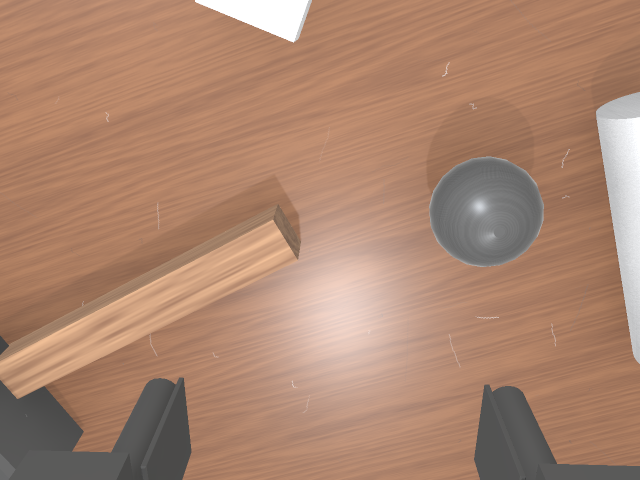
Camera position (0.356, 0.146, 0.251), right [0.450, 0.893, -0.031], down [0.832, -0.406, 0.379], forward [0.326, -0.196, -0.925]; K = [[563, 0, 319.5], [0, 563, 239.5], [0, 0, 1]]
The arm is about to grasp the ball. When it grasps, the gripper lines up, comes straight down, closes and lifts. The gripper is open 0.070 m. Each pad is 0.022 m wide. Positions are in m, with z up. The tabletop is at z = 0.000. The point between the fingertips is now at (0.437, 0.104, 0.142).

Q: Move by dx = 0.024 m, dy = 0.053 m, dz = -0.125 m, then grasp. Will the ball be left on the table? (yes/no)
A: no
